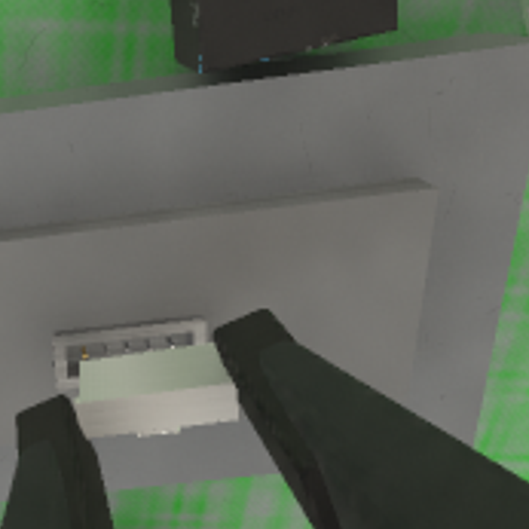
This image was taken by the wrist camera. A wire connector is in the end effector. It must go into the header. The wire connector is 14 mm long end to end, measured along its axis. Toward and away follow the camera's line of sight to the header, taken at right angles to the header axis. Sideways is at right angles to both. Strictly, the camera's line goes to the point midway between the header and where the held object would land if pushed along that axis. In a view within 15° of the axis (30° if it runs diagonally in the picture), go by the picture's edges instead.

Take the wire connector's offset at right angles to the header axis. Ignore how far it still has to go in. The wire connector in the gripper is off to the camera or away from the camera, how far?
To the camera, 1.6 mm.

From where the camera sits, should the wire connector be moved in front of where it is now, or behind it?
behind

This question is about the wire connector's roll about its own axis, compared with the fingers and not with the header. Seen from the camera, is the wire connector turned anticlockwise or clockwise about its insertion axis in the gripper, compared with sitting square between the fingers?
Clockwise

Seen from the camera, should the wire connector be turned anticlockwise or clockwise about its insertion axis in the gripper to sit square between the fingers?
Anticlockwise

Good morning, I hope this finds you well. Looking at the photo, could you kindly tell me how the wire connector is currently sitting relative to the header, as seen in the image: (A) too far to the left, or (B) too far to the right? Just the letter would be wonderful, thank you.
B

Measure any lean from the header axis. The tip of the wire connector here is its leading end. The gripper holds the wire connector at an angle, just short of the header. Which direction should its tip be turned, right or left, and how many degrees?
Left, 7 degrees

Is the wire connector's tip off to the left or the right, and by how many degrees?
The right, 7°

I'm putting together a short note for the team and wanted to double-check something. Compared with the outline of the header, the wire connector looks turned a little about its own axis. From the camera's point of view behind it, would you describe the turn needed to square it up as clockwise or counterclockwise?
Clockwise

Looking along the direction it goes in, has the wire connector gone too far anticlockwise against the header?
Yes
